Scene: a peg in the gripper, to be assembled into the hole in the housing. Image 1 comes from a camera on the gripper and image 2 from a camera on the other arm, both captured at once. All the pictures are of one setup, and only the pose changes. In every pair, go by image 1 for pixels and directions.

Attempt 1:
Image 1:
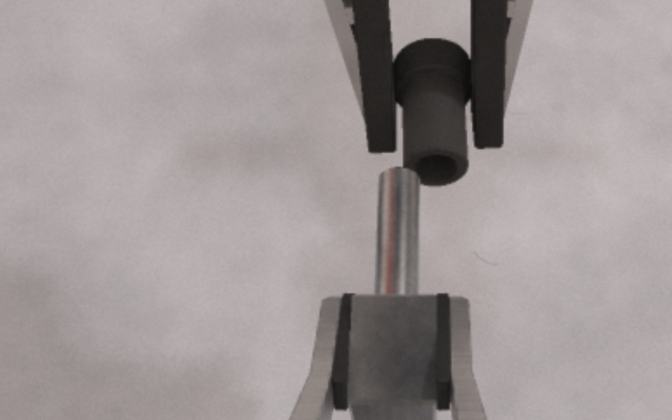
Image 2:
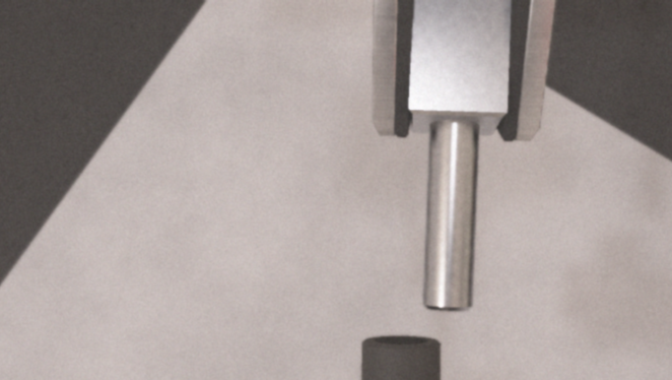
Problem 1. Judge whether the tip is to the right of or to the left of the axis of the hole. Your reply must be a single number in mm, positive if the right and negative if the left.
-6.3
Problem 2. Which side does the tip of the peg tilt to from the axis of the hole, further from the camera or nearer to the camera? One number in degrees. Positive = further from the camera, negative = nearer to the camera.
-0.5
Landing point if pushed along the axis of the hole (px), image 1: (398, 153)

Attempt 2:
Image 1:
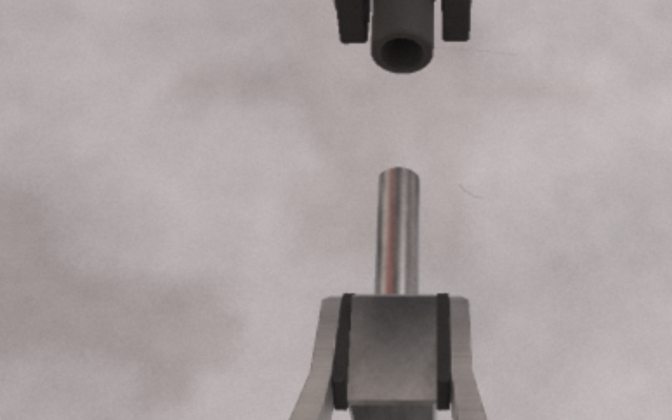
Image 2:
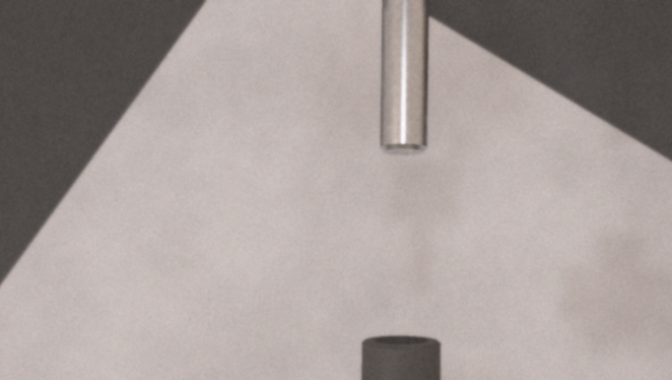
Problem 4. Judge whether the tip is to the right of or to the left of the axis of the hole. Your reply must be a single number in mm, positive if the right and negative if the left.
0.0
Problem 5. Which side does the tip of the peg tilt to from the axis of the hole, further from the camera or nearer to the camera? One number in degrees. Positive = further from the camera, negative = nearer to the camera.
0.0
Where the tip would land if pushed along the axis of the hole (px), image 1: (402, 53)

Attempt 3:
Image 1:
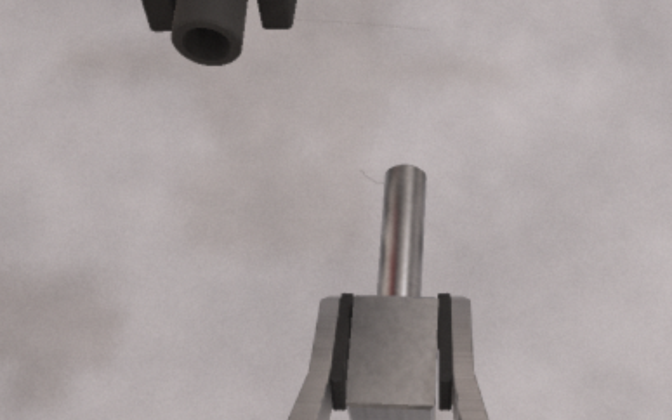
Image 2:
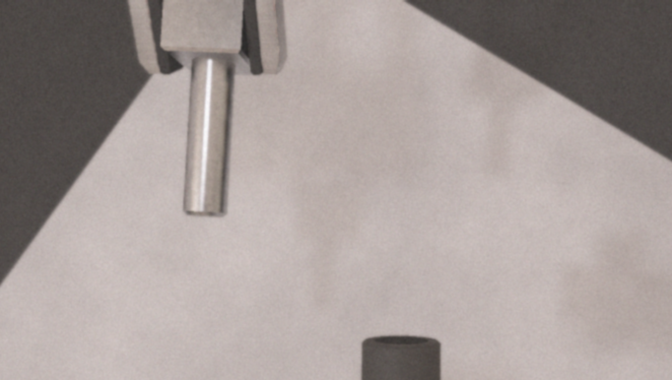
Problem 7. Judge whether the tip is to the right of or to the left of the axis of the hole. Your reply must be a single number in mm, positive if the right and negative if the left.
33.9
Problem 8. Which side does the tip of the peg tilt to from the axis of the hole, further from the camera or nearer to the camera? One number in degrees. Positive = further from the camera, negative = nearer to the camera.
-0.4
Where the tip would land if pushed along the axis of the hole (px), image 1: (407, 86)
